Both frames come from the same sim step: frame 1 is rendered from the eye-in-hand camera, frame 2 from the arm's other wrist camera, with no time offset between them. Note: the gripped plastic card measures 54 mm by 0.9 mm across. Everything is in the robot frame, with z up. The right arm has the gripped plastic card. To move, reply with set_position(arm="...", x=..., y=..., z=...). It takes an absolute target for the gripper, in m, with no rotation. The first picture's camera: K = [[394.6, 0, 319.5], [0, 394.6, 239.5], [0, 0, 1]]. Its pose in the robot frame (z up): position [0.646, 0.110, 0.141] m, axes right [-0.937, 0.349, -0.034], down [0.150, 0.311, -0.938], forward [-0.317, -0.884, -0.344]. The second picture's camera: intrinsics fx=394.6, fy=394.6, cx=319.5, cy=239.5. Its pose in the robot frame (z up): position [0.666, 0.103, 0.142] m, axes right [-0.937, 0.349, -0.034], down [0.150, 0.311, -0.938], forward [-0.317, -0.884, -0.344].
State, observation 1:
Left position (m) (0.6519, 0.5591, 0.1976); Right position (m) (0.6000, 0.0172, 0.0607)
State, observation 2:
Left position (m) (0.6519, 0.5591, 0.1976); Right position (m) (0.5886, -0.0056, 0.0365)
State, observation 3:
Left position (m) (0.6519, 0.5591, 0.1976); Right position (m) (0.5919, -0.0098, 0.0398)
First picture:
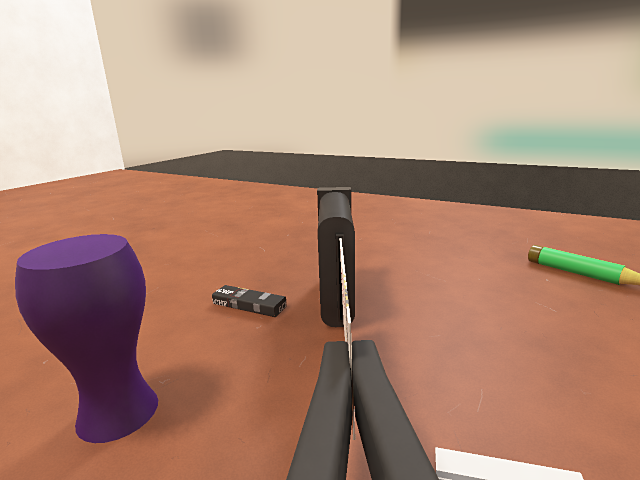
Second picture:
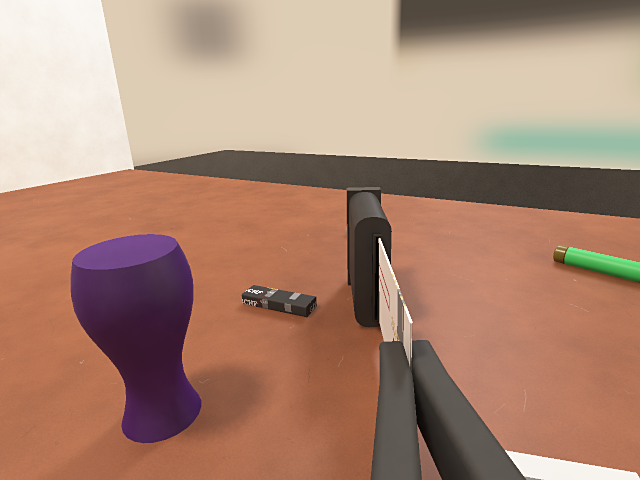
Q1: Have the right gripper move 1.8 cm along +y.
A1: set_position(arm="right", x=0.5919, y=0.0082, z=0.0398)

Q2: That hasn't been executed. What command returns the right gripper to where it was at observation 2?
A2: set_position(arm="right", x=0.5886, y=-0.0056, z=0.0365)
